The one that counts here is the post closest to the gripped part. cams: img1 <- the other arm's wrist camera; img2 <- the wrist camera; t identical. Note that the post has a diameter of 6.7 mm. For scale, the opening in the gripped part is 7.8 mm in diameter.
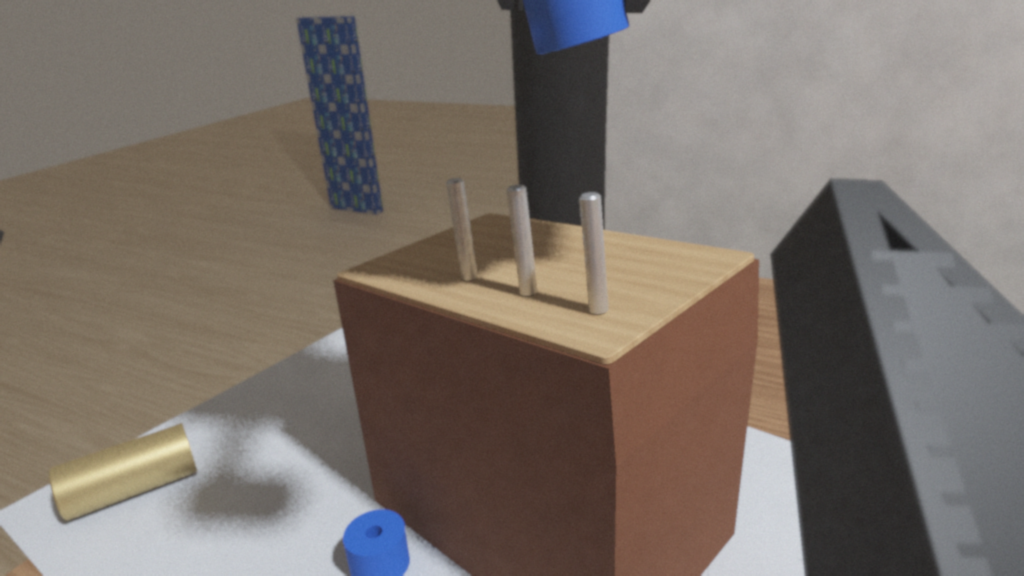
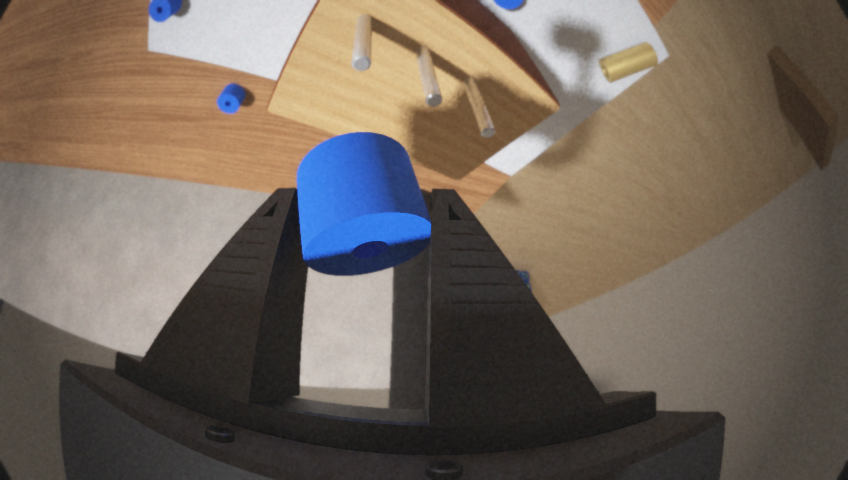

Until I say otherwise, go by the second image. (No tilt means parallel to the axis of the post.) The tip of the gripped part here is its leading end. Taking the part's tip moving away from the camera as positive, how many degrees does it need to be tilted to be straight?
-2°
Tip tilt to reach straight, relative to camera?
2° toward the camera.
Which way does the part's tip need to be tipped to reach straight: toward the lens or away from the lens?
Toward the lens, by 2°.
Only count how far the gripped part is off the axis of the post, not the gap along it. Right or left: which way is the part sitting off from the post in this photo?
left
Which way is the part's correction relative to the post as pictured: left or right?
Right
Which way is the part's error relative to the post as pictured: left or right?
Left
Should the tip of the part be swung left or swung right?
It should be swung right.
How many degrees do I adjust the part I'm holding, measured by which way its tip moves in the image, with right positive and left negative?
9°
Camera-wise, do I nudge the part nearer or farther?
nearer
